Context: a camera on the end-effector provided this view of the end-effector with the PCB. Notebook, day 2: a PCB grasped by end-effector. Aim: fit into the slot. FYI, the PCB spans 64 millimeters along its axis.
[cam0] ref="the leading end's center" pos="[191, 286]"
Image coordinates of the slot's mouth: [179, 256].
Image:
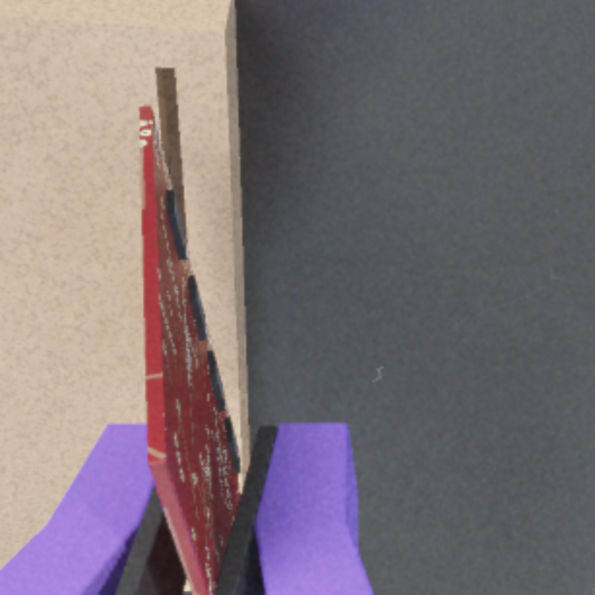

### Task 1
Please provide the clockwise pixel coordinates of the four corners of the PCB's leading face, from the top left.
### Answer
[140, 112], [153, 111], [231, 421], [222, 422]

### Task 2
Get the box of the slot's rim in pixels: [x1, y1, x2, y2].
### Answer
[155, 67, 199, 404]

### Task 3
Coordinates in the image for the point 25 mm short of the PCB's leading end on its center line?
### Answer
[200, 400]

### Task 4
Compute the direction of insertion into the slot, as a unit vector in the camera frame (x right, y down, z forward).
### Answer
[-0.13, -0.66, 0.74]

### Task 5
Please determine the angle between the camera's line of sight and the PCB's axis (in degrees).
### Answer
37°

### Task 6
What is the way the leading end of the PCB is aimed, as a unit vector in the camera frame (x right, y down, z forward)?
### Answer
[-0.26, -0.66, 0.70]

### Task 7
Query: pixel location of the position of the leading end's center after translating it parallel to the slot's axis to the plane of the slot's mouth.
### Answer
[195, 266]

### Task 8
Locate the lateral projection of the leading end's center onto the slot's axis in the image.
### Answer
[176, 275]

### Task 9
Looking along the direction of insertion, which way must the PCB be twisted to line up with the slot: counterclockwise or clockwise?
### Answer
clockwise

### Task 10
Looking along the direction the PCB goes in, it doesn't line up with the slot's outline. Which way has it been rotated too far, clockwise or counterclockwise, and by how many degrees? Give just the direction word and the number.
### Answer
counterclockwise 8

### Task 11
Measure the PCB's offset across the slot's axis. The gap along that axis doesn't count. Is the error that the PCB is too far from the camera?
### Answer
Yes

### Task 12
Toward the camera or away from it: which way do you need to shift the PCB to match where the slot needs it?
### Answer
Toward

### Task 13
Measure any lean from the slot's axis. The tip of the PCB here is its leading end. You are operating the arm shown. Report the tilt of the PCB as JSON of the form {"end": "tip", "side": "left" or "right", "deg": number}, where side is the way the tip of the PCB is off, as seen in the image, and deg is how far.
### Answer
{"end": "tip", "side": "left", "deg": 8}

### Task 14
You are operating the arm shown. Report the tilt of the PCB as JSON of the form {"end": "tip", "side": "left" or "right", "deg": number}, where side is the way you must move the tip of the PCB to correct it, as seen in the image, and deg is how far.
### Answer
{"end": "tip", "side": "right", "deg": 8}

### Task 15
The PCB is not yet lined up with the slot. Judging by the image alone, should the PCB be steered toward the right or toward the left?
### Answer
Toward the left

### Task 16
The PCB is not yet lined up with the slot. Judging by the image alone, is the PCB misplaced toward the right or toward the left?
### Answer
Toward the right
